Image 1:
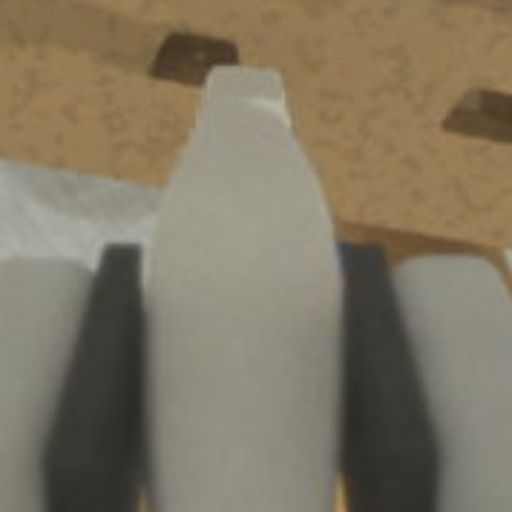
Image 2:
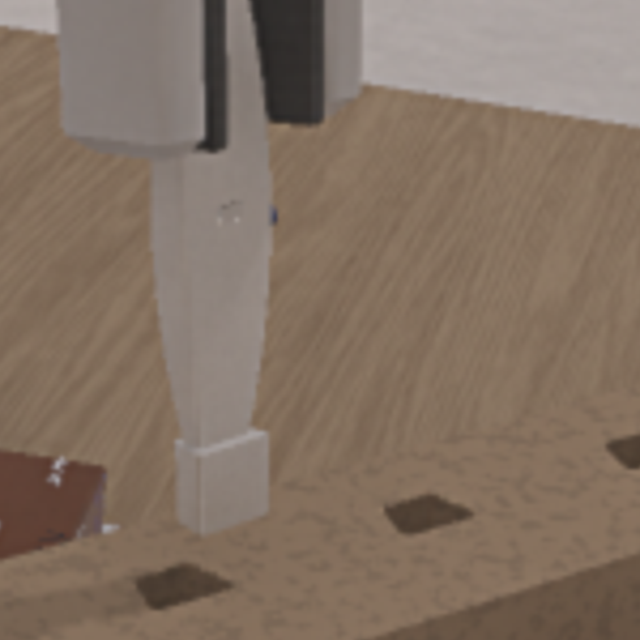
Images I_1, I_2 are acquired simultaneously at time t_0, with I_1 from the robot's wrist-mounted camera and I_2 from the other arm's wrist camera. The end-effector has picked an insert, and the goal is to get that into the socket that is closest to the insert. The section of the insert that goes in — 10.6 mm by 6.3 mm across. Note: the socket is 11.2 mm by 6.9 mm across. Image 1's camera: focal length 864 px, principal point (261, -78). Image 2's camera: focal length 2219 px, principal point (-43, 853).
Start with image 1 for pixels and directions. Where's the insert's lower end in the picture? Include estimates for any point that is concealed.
(244, 92)

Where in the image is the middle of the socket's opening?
(198, 62)

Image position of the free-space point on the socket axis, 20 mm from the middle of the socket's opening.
(180, 170)

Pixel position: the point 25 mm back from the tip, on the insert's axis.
(243, 203)

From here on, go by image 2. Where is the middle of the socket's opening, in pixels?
(178, 584)

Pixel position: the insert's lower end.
(218, 518)

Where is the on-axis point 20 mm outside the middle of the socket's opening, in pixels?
(196, 425)

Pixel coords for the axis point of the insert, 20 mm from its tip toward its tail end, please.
(214, 345)

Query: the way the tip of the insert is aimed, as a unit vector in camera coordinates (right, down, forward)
[0.08, 0.88, 0.47]

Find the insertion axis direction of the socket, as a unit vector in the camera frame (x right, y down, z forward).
[-0.03, 0.78, 0.62]

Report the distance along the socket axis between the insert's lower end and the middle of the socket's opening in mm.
6 mm

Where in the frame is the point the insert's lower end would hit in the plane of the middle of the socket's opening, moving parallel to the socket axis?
(212, 568)

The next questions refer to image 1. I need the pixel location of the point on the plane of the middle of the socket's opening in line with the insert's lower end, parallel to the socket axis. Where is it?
(246, 62)

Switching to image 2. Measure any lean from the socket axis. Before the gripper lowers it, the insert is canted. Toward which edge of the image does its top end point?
Left

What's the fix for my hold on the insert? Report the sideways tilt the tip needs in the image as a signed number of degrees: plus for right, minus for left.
-8°

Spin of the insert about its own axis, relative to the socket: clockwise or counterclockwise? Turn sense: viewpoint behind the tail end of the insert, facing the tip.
counterclockwise

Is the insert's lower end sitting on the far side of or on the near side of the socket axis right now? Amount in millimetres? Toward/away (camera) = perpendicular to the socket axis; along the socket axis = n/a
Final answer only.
far side, 4 mm

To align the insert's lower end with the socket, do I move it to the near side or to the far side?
near side

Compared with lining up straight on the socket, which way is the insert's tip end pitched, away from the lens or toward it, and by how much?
Toward the lens, 9°

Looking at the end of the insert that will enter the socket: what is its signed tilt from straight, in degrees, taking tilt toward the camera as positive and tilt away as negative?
9°

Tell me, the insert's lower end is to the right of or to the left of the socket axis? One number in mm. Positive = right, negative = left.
4

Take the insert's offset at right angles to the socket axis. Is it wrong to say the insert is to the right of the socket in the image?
No
